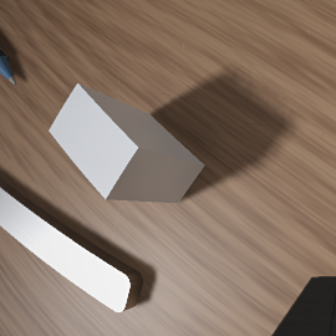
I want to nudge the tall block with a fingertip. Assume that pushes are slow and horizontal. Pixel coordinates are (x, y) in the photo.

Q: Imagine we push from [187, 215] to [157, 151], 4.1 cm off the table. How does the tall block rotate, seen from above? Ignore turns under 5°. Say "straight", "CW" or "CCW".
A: CCW
